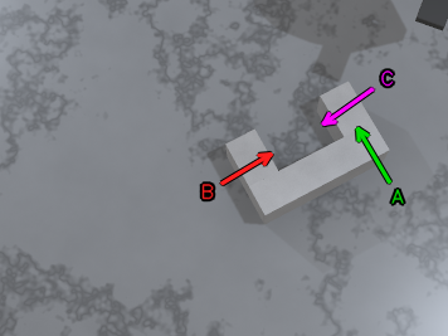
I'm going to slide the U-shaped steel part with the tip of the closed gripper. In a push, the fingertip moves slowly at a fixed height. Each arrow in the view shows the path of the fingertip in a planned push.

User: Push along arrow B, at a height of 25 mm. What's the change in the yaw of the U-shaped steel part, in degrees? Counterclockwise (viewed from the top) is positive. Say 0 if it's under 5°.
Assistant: -11
